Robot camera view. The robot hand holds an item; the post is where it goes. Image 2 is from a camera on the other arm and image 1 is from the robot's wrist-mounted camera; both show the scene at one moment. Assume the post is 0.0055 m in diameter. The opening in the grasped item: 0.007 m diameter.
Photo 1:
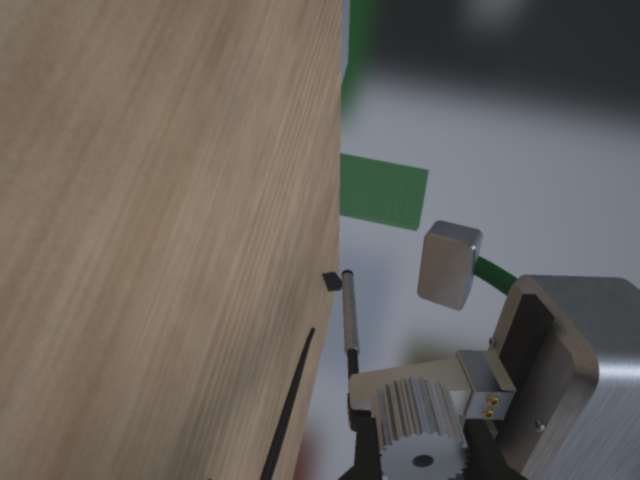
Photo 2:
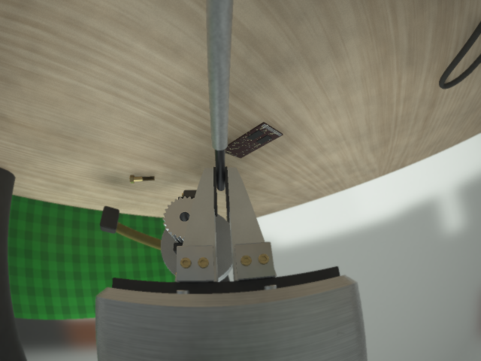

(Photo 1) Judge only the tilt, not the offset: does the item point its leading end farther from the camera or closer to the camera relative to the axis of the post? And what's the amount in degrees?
0.0°
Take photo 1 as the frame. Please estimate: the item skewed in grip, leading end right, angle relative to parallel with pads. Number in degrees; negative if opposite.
0.0
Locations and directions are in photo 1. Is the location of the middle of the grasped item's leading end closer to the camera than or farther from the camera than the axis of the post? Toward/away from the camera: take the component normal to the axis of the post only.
closer
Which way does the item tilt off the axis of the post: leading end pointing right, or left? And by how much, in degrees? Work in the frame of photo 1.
0.0°
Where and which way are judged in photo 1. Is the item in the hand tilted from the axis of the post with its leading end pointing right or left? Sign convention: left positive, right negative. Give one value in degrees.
0.0
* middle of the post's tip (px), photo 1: [357, 427]
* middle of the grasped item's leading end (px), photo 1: [410, 404]
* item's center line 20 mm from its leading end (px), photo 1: [422, 457]
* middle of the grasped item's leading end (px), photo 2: [184, 216]
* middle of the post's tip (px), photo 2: [221, 187]
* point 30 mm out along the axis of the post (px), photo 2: [221, 205]
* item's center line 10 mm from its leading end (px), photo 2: [187, 221]
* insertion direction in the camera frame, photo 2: [0.06, -0.52, -0.85]
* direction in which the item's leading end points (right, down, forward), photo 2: [0.06, -0.52, -0.85]
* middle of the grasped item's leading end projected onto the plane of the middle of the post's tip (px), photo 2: [182, 212]
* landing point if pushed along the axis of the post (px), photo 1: [407, 389]
